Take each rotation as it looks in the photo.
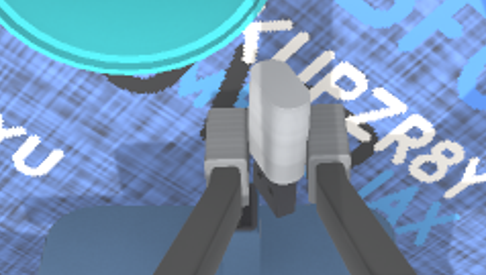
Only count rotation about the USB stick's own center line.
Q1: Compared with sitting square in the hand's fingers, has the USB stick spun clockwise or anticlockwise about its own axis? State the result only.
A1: anticlockwise

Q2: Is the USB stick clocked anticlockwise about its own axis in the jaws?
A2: yes

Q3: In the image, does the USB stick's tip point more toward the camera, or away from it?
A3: away
